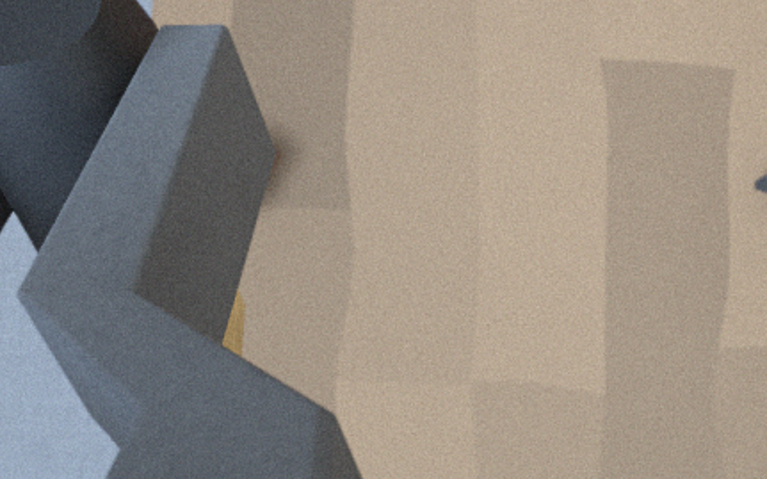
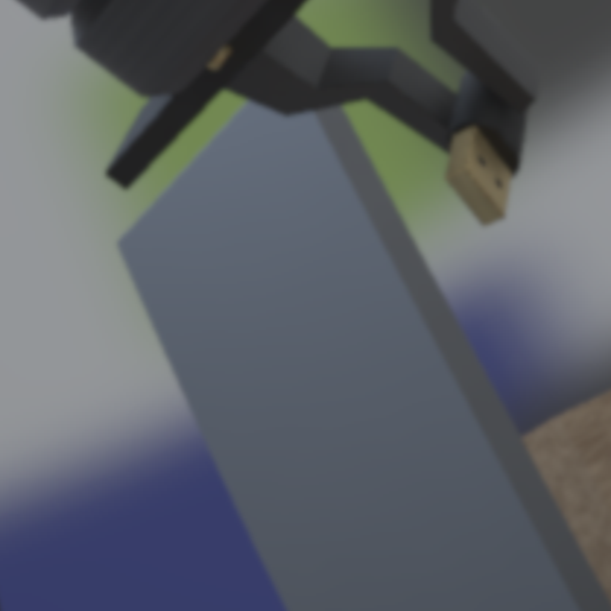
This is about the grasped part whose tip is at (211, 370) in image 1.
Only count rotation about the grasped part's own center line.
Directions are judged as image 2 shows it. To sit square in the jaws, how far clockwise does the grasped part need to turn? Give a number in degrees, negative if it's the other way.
-15

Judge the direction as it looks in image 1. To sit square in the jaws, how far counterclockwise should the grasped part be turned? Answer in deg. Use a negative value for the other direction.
-15

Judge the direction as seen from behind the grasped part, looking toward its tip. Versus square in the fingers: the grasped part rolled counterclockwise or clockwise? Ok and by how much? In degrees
counterclockwise, 15°
